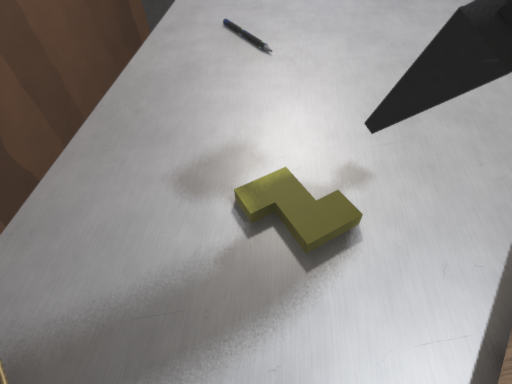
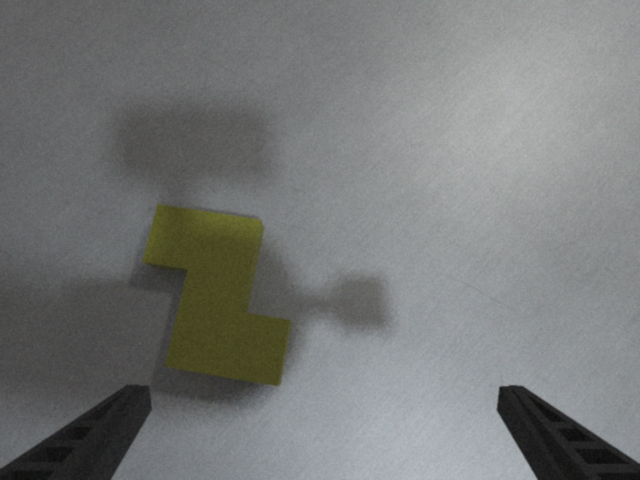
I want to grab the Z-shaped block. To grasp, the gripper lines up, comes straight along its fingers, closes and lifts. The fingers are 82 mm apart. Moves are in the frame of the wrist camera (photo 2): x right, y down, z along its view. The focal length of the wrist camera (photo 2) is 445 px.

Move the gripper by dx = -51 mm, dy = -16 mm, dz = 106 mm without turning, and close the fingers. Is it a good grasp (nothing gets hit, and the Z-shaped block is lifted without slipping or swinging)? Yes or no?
Yes

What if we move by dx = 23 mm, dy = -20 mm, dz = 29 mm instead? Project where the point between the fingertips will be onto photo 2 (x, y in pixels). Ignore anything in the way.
(397, 297)

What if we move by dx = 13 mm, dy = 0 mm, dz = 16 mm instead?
(372, 376)
